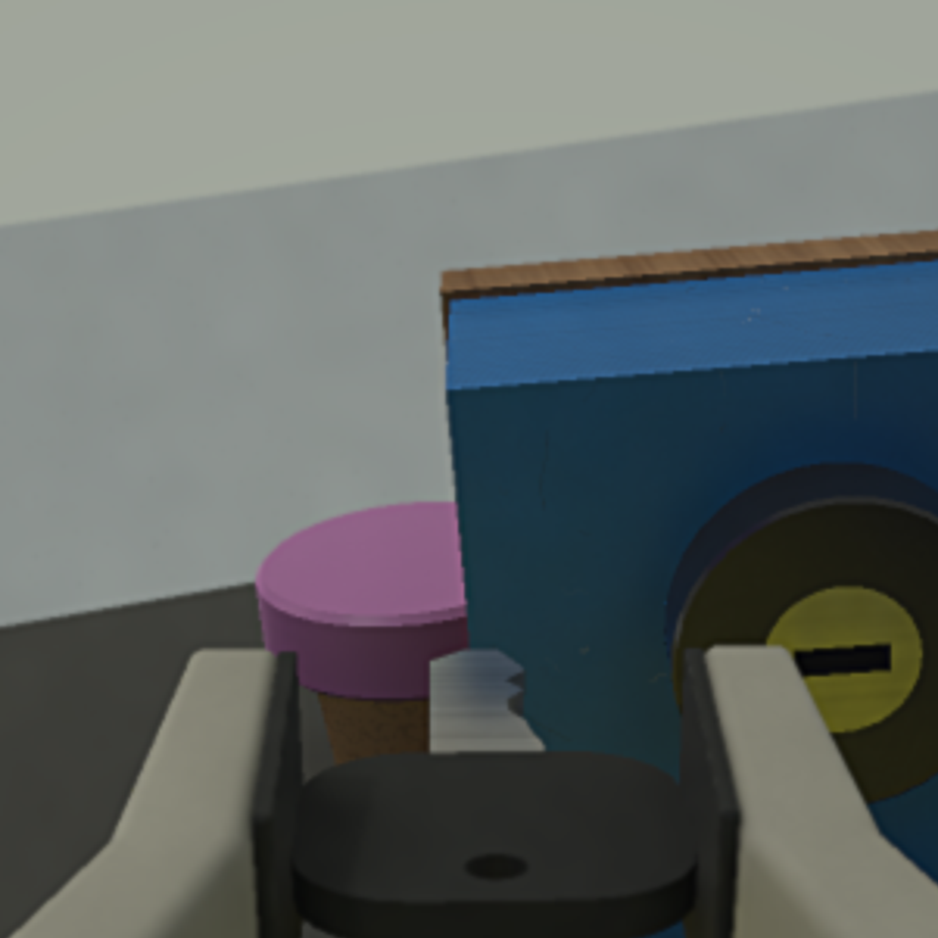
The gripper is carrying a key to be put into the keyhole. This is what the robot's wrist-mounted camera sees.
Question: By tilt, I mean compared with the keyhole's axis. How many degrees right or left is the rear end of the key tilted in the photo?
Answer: 3° right.
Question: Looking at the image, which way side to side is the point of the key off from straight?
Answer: Left
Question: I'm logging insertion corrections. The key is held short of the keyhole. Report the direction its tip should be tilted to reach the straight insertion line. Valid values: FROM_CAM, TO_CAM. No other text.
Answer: TO_CAM
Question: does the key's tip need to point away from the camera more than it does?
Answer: no
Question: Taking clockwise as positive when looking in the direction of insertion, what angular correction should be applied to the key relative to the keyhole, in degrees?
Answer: -5°
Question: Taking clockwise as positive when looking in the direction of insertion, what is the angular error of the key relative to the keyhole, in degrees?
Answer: 5°
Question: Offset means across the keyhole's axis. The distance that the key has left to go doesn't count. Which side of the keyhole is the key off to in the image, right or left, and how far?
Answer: Left, 29.6 mm
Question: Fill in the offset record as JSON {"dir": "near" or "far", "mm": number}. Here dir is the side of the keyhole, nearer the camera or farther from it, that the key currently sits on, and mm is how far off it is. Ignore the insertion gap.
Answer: {"dir": "near", "mm": 14.4}
